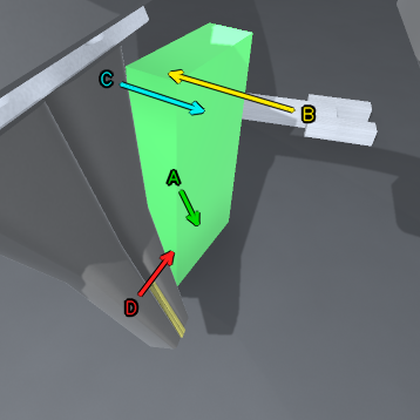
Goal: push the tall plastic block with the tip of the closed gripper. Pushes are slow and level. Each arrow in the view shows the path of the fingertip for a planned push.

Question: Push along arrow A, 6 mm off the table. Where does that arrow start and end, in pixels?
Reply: From (181, 191) to (196, 223)

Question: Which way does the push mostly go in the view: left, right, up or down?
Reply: down

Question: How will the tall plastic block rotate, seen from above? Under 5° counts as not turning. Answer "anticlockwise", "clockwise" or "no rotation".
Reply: clockwise
